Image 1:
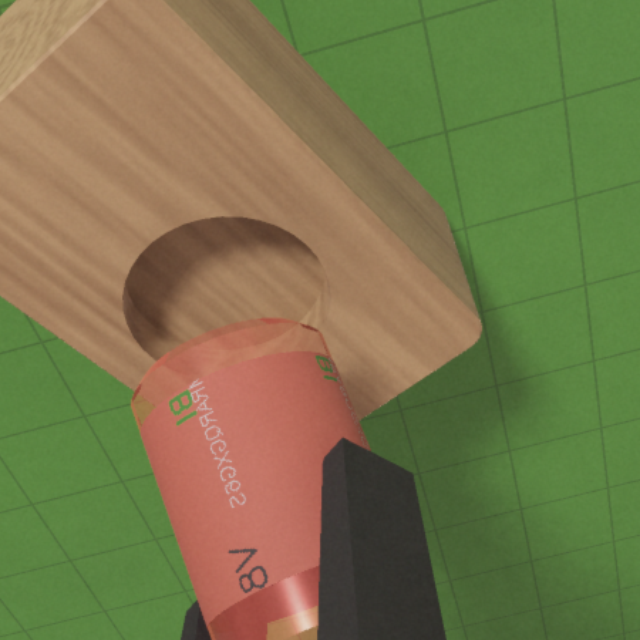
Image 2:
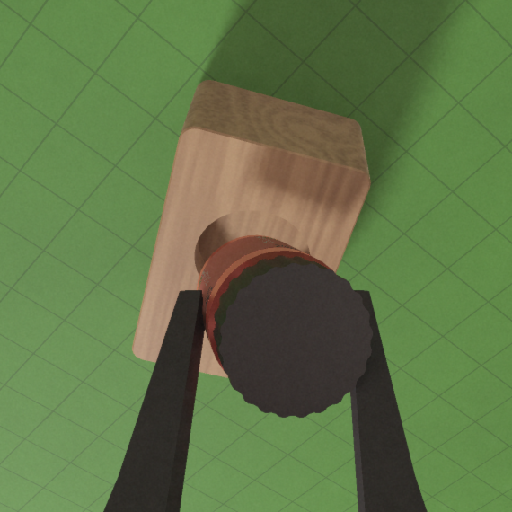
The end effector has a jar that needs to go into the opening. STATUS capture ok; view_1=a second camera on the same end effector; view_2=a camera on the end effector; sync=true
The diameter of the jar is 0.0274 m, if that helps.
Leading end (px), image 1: (224, 362)
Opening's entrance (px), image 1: (227, 304)
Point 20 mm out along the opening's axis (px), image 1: (233, 398)
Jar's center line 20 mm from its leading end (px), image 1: (275, 497)
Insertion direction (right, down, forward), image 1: [-0.11, -0.68, 0.72]
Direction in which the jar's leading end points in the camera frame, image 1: [-0.36, -0.88, 0.31]
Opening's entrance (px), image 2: (252, 260)
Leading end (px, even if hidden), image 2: (253, 291)
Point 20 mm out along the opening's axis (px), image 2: (247, 309)
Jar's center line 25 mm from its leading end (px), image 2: (270, 310)
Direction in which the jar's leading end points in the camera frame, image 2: [-0.20, -0.06, 0.98]
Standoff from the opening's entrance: 12.3 mm
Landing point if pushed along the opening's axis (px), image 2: (256, 261)
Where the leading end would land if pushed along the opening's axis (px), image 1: (221, 306)
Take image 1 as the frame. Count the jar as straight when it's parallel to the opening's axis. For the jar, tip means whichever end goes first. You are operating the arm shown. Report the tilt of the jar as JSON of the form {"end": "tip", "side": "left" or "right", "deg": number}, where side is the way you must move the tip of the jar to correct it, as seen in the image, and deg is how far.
{"end": "tip", "side": "right", "deg": 16}
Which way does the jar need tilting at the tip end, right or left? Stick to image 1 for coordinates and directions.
Right
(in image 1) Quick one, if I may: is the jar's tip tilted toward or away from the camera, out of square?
Toward
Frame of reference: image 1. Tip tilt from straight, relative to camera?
26° toward the camera.
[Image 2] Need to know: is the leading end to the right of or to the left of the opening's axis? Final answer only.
Right
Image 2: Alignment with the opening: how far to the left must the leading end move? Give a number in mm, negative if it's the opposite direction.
0.9
